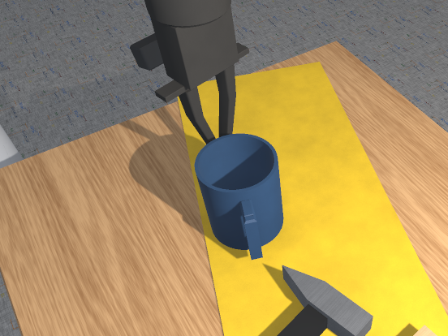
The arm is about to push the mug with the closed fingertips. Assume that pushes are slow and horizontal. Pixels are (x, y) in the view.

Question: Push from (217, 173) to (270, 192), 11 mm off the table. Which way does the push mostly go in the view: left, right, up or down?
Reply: right

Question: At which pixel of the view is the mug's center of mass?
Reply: (244, 201)

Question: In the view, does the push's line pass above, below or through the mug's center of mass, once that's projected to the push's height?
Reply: Above it

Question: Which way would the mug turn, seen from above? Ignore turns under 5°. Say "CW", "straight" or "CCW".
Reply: CW
